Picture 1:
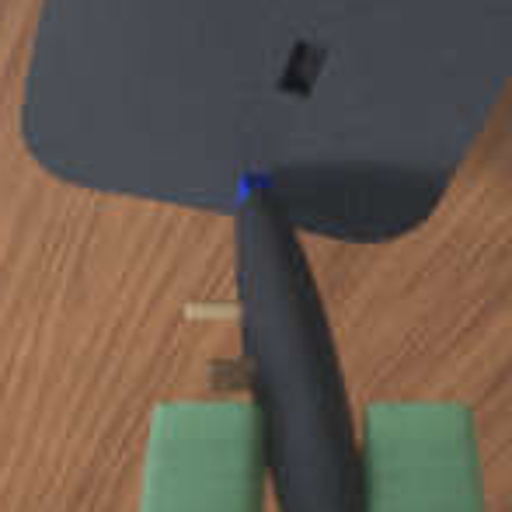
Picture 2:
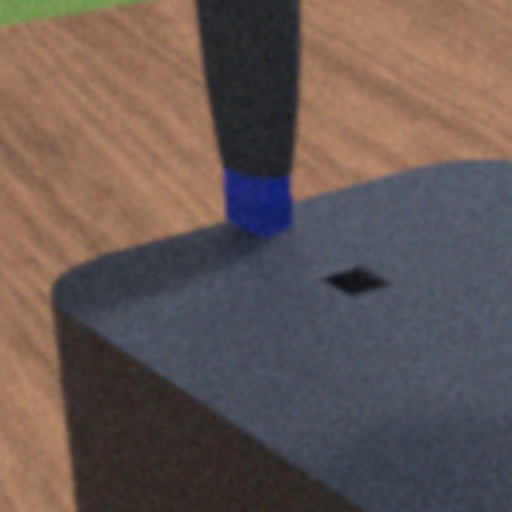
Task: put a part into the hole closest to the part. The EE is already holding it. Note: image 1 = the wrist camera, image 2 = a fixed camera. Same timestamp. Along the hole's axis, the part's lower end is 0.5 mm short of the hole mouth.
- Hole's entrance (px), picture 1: [305, 70]
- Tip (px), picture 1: [253, 194]
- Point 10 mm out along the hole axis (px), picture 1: [315, 106]
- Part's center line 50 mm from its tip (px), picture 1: [313, 463]
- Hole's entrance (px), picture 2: [353, 279]
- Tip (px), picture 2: [259, 223]
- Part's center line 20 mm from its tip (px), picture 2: [249, 41]
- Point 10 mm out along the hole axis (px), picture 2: [344, 181]
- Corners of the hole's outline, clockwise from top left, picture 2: [316, 275], [353, 264], [390, 283], [353, 294]
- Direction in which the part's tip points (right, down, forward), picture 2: [0.05, 0.94, 0.32]
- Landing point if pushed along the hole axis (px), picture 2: [259, 227]
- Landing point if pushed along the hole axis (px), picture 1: [252, 192]

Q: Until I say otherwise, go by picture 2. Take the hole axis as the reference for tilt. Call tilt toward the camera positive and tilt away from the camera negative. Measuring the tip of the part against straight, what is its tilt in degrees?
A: -5°

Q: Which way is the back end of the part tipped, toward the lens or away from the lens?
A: Toward the lens

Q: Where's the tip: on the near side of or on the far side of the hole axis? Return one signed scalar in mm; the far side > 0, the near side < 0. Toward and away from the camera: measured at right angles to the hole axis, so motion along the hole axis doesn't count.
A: 16.9

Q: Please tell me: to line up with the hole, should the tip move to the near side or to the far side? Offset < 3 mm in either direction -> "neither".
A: Near side

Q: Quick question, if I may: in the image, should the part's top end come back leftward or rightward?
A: It should come back 2° leftward.

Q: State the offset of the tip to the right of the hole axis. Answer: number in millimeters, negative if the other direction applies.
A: -8.8

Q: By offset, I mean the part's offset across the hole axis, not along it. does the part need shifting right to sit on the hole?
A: yes

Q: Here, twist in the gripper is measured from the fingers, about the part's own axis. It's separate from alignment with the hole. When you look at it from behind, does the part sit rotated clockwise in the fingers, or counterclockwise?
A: clockwise

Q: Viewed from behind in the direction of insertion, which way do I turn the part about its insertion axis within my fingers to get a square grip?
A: Anticlockwise
